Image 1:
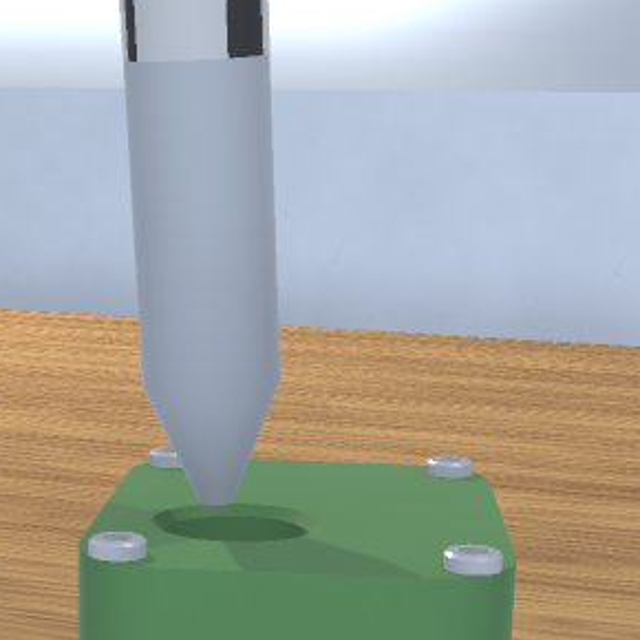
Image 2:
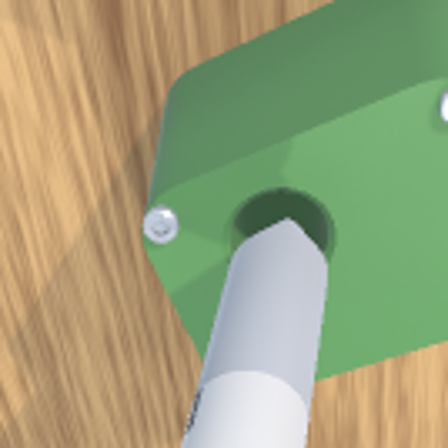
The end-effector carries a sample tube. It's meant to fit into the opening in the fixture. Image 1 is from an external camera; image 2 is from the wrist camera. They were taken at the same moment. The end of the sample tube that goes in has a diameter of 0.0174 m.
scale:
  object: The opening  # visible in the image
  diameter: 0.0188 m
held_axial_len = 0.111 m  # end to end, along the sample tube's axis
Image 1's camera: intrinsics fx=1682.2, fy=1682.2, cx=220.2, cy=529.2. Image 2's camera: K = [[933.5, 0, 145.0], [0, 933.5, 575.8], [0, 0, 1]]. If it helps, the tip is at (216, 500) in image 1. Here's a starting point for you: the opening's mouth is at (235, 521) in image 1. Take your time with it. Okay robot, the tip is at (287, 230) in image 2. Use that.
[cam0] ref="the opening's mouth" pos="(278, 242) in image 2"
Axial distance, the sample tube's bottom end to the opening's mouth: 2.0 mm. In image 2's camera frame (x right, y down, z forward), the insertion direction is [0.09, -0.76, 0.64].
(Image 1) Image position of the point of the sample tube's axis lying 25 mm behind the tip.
(207, 308)
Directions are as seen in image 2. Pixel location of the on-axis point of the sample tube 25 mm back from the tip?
(272, 305)
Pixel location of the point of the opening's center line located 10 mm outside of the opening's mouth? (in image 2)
(278, 270)
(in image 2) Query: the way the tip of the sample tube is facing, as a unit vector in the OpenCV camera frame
[0.20, -0.75, 0.64]
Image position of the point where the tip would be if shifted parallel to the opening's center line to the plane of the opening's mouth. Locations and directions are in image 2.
(287, 224)
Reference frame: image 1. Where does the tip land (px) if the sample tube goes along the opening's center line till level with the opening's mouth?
(216, 516)
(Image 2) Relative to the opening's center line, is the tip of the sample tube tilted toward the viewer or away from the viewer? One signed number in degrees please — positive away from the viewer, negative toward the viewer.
1
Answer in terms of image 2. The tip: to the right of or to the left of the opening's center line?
right
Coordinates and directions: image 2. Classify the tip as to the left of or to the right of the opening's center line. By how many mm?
right, 1.6 mm
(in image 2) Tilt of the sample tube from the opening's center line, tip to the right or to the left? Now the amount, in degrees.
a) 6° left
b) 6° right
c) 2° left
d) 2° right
b
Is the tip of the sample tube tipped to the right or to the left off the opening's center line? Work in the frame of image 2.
right
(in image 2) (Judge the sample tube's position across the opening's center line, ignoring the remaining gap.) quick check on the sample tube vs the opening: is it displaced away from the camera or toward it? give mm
toward the camera, 3.5 mm
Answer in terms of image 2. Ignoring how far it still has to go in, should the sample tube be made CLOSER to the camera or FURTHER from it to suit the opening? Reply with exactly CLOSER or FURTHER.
FURTHER
